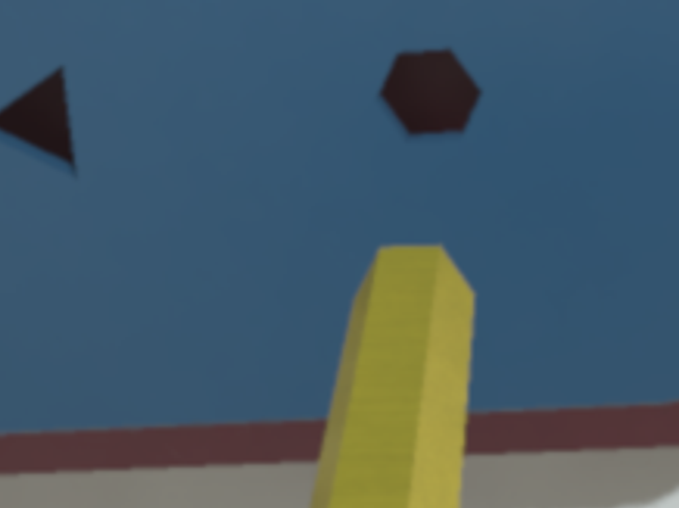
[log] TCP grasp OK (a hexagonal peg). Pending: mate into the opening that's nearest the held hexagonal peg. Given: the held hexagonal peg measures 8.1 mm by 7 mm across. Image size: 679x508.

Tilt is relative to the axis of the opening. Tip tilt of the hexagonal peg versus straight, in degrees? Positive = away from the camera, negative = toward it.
-2°

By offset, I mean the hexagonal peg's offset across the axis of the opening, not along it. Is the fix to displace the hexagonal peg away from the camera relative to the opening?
No

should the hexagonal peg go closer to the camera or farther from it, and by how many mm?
closer to the camera, 5 mm

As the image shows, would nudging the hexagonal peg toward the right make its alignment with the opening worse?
Yes
